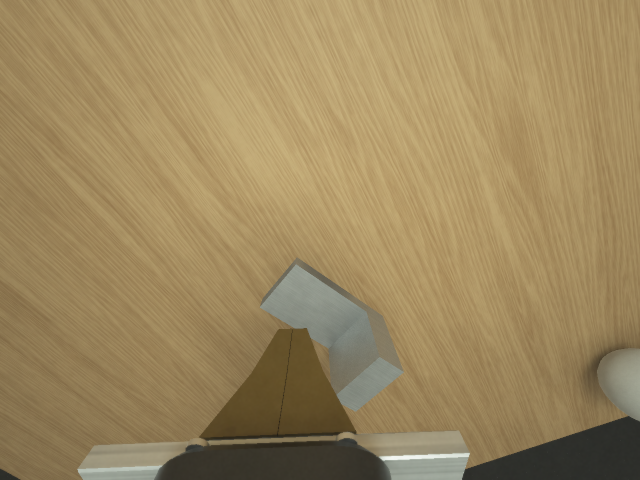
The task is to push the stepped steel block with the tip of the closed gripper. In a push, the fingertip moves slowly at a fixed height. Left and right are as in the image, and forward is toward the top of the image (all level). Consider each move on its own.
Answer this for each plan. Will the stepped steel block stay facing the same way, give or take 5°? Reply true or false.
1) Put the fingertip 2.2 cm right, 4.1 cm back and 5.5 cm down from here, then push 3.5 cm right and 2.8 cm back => false
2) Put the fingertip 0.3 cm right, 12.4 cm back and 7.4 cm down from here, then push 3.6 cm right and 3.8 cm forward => false
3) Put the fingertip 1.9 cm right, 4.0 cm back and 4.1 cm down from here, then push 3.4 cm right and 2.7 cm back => false
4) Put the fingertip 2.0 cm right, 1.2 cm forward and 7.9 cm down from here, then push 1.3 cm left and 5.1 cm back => false
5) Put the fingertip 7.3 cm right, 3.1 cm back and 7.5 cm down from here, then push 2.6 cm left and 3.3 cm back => false
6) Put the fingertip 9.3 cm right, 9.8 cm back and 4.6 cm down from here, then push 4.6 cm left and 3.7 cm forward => false
